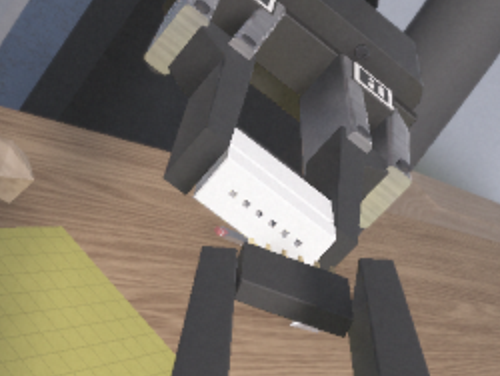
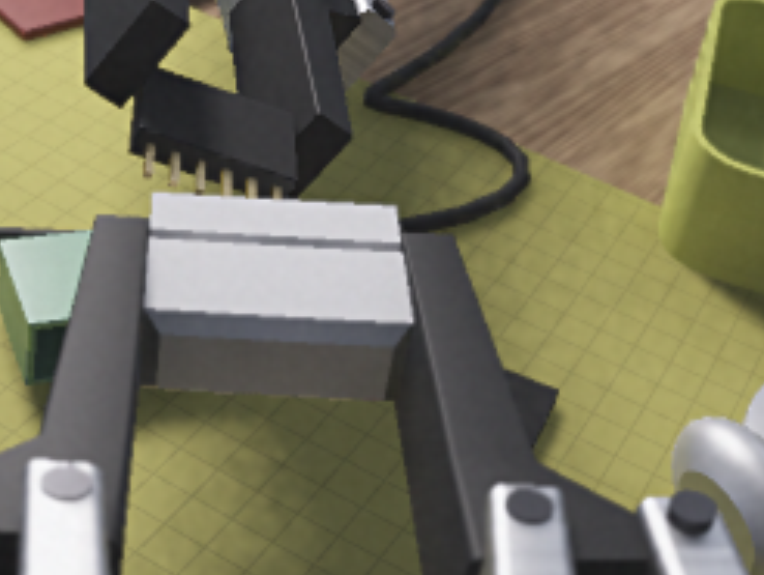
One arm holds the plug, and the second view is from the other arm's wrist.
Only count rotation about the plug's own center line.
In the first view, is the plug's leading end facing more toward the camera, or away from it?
away
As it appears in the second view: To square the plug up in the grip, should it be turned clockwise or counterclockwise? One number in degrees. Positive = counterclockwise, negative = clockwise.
-16
